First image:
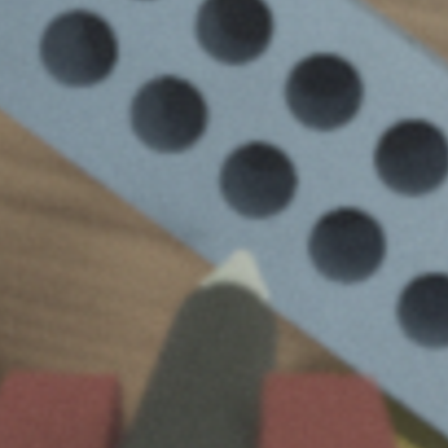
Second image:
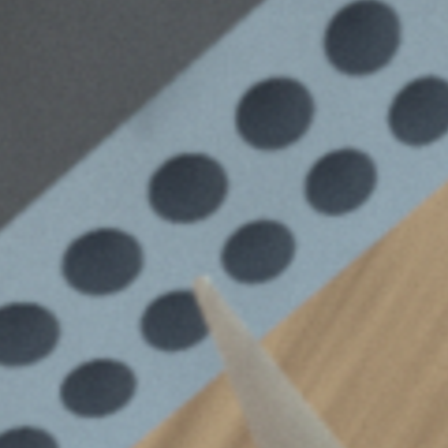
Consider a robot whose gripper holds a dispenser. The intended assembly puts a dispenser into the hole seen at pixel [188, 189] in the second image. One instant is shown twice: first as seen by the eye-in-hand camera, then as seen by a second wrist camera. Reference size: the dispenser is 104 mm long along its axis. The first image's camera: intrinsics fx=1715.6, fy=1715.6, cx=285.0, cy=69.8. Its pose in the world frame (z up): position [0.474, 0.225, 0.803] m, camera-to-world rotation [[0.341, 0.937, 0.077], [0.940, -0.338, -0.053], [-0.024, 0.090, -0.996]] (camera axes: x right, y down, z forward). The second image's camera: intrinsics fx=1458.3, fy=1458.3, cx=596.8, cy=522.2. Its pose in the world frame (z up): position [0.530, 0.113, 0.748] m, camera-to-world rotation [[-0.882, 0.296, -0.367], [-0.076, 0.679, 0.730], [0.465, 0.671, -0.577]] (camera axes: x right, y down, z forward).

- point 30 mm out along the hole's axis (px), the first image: [245, 228]
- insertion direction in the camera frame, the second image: [-0.47, -0.67, 0.58]
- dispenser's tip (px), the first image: [243, 257]
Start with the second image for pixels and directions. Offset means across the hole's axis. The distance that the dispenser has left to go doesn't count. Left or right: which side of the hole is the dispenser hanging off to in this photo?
left
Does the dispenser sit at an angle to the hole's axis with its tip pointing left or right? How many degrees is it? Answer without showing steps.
left, 1°
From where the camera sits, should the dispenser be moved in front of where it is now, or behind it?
behind
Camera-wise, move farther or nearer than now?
Farther
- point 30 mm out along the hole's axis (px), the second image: [282, 355]
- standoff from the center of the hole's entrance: 19 mm
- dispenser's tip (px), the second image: [200, 283]
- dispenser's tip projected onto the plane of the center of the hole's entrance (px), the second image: [144, 178]
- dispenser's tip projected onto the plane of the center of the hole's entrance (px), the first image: [251, 223]
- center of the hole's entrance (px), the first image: [258, 180]
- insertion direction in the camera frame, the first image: [0.02, -0.09, 1.00]
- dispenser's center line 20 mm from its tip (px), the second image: [274, 411]
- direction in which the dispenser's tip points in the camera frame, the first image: [0.02, -0.06, 1.00]
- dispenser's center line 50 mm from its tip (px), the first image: [215, 371]
